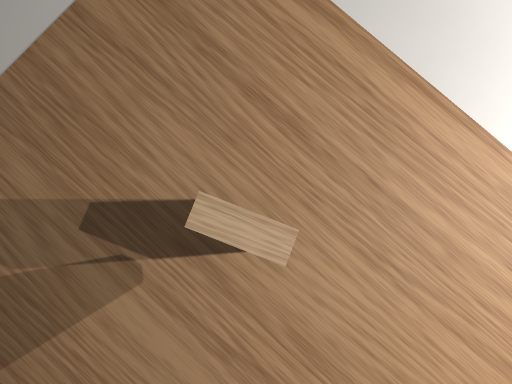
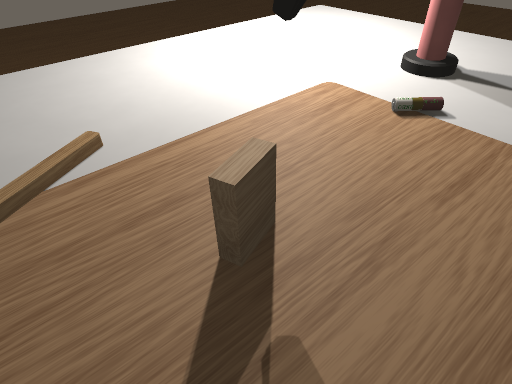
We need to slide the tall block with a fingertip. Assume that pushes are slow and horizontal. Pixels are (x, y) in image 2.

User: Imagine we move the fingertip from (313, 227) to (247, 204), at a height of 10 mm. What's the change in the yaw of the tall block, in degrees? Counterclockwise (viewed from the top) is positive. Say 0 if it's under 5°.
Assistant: 47
